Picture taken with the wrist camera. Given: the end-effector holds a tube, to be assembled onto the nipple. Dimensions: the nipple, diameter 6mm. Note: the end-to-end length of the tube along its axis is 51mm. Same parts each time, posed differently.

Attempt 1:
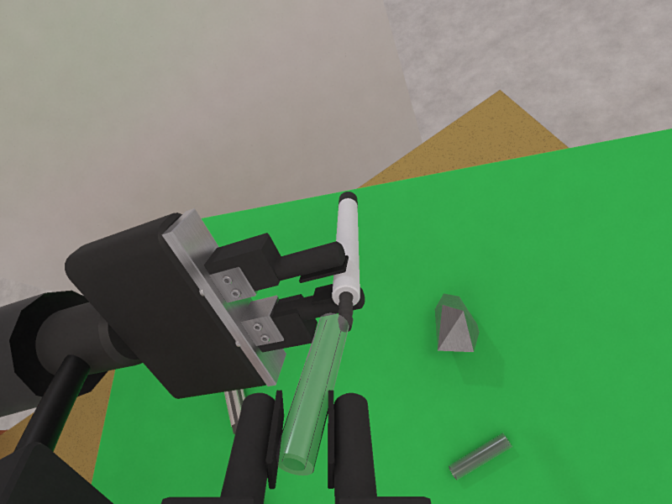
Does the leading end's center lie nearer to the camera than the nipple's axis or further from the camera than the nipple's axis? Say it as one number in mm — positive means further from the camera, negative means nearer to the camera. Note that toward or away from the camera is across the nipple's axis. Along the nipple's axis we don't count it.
-3.9

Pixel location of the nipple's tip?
(345, 327)

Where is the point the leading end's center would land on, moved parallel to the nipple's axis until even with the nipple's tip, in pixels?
(334, 319)

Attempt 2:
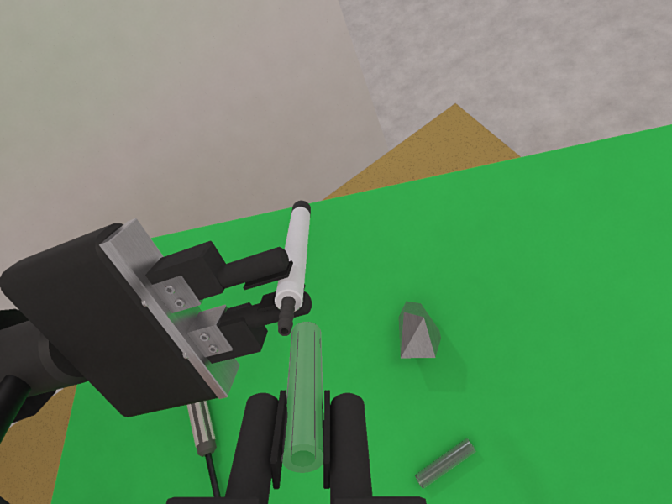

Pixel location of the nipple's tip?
(284, 331)

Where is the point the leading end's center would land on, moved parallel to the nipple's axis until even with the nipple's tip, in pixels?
(306, 332)

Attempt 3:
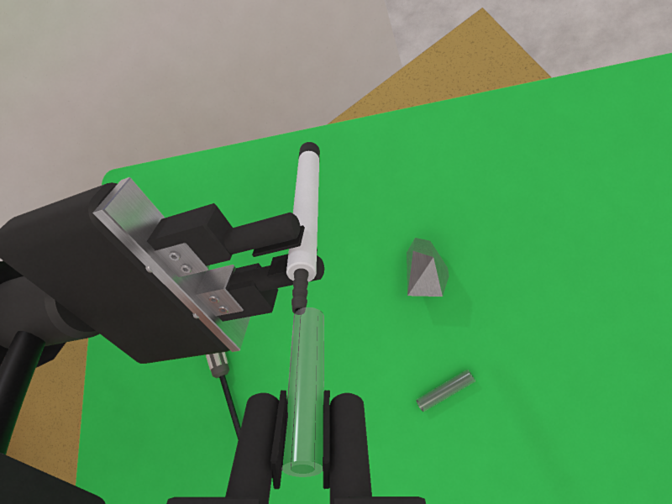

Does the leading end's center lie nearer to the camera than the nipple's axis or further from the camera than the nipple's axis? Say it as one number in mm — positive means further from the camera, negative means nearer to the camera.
2.9

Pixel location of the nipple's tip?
(298, 310)

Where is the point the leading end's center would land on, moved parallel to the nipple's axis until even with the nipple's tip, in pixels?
(309, 316)

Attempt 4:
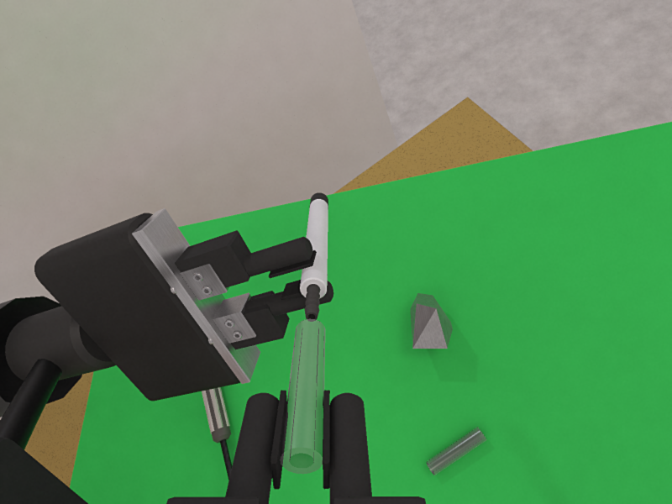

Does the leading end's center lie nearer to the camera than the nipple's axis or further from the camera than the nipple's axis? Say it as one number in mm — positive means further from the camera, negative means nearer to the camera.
0.0

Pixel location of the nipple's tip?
(311, 317)

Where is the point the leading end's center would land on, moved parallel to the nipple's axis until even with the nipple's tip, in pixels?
(311, 317)
